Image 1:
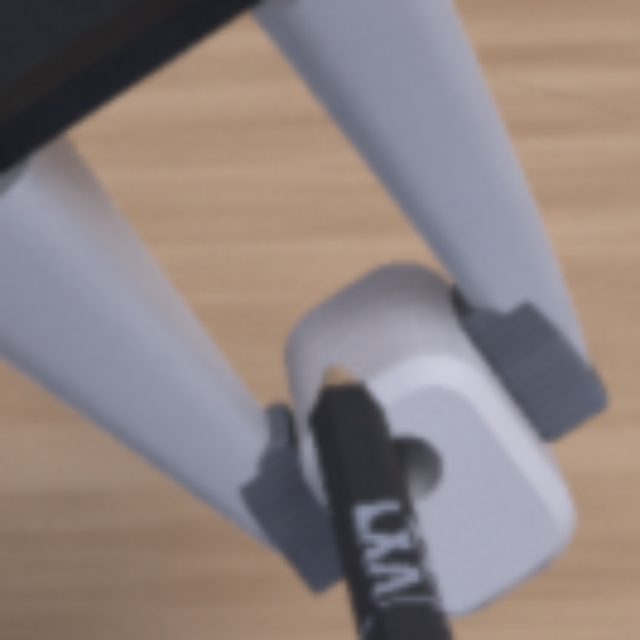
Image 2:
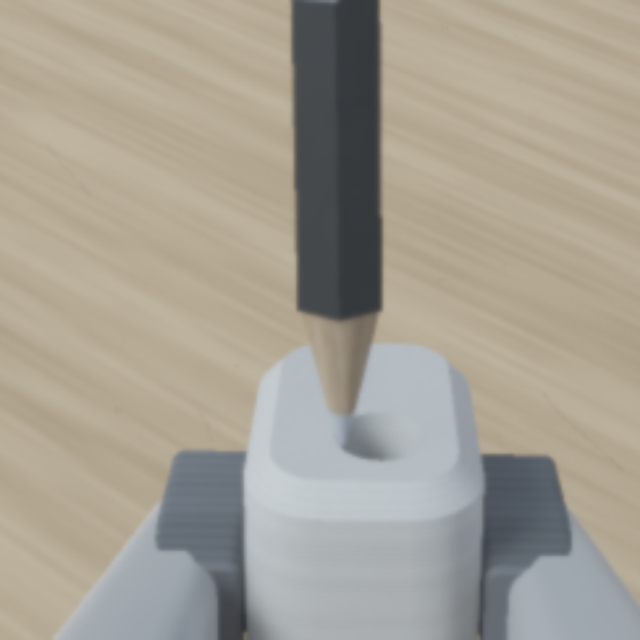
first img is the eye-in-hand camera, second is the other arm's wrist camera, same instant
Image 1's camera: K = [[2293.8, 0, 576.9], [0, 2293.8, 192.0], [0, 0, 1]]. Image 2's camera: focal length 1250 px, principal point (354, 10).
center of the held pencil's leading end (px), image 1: (331, 361)
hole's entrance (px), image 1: (403, 471)
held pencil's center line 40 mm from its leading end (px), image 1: (386, 566)
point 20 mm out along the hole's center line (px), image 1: (428, 566)
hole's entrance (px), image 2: (380, 435)
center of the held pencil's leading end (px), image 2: (342, 443)
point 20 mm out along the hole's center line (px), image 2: (382, 235)
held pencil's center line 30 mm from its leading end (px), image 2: (337, 60)
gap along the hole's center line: 11.3 mm
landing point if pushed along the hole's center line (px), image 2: (341, 575)
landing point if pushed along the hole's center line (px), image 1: (321, 314)

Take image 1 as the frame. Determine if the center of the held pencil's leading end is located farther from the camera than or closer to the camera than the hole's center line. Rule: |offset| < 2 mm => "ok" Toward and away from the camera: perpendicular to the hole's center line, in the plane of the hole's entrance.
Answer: closer

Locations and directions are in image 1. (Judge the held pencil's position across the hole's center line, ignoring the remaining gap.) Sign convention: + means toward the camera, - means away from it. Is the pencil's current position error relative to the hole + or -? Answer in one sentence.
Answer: The error is +.

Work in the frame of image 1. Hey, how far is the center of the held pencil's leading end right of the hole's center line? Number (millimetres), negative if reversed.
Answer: -4.5

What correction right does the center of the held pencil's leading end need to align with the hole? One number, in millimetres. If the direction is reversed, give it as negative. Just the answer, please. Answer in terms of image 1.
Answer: 4.5
